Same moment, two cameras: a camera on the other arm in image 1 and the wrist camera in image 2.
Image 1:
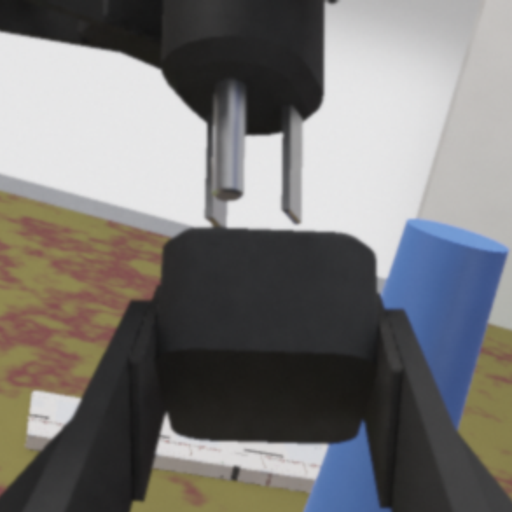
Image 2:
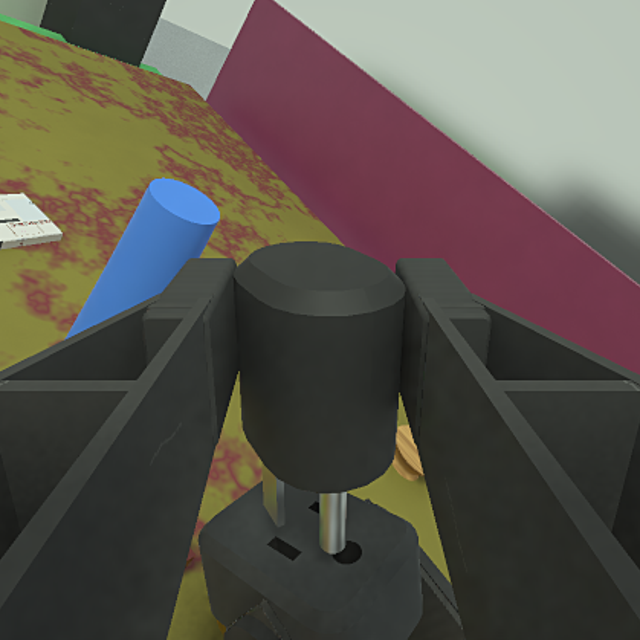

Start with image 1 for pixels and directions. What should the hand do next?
Tilt the gripped workpiece's back end 8° farther from the camera, pivoting on its tip. Roll it 19° counterclockwise, as seen from its back end. Move the gripped workpiece 4.1 mm right and 2.5 mm farther from the camera. Then guide it straight in.

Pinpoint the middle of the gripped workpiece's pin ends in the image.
(241, 211)

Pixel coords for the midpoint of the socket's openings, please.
(266, 269)

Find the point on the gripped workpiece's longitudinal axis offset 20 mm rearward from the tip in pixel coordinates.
(244, 89)

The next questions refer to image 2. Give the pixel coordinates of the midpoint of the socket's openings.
(323, 539)

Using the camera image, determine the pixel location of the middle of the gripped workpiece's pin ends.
(316, 521)

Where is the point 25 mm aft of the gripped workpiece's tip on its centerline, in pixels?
(316, 408)

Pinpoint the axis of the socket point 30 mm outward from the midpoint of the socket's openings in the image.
(308, 405)

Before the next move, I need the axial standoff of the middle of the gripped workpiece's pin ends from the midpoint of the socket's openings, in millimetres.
8.4

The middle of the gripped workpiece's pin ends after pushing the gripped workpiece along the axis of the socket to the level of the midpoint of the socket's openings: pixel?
(320, 558)

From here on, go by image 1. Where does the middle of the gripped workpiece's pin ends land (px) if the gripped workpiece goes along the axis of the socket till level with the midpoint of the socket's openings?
(239, 260)

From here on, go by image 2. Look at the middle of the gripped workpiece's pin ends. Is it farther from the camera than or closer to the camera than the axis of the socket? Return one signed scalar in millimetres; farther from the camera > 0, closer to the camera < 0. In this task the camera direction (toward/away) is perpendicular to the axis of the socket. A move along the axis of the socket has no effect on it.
-4.7

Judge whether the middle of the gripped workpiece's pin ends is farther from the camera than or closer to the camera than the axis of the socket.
Closer
